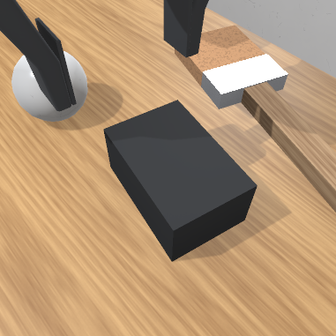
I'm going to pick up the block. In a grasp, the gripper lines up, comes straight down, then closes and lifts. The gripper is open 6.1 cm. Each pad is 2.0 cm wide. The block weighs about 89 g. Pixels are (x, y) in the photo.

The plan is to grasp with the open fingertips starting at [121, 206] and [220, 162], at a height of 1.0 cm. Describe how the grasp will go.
It's held firmly, and lifts cleanly.
